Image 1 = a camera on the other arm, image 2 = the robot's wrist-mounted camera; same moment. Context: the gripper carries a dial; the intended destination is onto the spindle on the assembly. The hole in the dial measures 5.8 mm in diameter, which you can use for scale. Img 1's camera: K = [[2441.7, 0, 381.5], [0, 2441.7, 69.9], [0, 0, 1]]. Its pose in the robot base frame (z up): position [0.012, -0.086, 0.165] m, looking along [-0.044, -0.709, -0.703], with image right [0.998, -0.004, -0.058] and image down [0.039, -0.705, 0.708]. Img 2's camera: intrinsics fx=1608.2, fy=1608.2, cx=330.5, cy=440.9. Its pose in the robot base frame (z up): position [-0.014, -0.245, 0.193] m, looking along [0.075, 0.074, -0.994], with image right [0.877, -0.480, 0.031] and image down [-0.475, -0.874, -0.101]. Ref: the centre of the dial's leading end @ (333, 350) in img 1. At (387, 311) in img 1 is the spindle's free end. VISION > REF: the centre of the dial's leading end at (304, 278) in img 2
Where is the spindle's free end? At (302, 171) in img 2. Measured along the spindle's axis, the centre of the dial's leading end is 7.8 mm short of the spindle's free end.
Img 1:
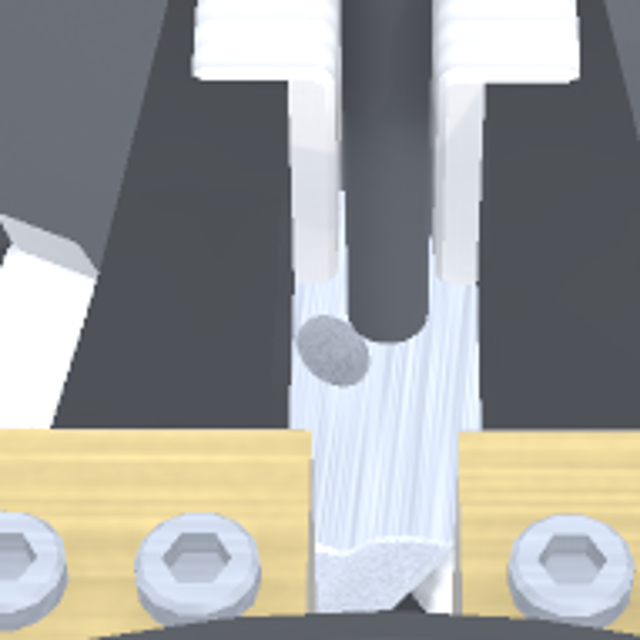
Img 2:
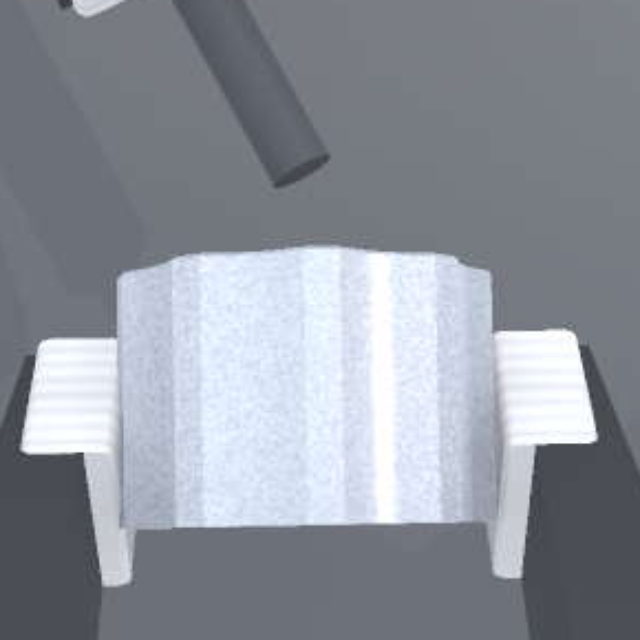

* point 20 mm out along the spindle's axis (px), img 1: (388, 479)
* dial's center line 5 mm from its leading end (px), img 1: (303, 385)
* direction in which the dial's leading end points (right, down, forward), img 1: [0.45, -0.58, -0.68]
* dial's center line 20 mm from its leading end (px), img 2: (308, 512)
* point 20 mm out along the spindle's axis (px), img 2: (416, 378)
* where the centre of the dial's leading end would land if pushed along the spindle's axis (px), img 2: (260, 199)
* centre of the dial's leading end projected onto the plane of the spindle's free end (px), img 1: (331, 281)

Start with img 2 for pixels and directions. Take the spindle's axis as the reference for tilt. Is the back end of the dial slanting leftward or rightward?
It slants leftward.

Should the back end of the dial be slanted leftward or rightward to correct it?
It should be slanted rightward.

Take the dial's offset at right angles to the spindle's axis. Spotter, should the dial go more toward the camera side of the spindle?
Yes

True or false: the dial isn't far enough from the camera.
False

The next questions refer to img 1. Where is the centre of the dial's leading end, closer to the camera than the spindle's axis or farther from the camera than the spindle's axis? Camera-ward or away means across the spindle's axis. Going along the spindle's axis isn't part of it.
farther

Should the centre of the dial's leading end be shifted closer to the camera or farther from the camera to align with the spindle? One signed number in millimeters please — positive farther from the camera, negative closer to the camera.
-2.7
